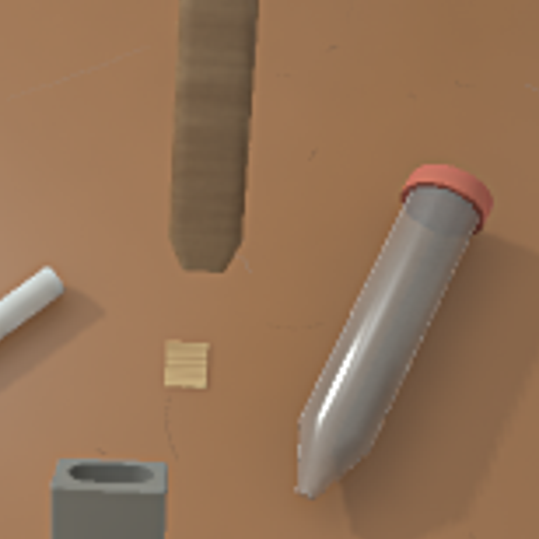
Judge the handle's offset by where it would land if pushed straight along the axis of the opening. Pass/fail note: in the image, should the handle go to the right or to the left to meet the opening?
To the left
